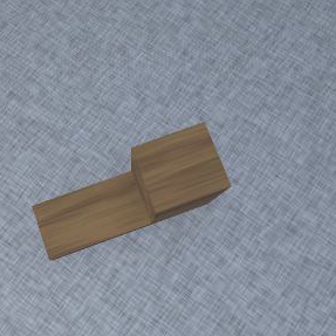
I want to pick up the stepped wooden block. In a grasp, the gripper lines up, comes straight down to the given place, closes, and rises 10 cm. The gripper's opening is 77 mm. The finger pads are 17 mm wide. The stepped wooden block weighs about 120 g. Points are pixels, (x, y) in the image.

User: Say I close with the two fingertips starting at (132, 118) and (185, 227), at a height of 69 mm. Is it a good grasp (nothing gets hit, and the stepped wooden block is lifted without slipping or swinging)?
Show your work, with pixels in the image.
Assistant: Way in: clear.
Between the pads: nothing. They close 2 mm short of it.
Answer: No.
